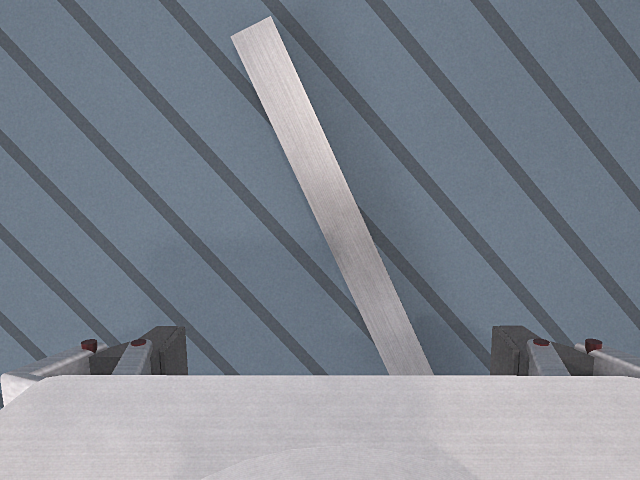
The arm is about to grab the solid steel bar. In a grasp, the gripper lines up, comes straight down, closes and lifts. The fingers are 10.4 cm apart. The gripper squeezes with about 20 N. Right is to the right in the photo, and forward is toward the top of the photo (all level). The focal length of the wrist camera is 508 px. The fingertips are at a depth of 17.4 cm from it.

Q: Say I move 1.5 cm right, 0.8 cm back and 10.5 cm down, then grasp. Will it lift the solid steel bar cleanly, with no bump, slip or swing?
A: No.

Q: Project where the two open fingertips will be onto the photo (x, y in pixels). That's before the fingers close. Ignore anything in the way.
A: (269, 292) and (459, 291)

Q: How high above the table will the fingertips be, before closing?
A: 1.3 cm

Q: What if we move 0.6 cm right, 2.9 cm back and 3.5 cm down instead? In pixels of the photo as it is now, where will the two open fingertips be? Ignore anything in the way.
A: (228, 385) and (474, 386)

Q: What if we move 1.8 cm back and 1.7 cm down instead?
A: (201, 381) and (473, 381)

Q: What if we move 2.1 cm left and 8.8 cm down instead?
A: (196, 285) and (398, 284)

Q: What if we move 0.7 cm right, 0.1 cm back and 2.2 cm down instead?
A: (222, 334) and (492, 334)
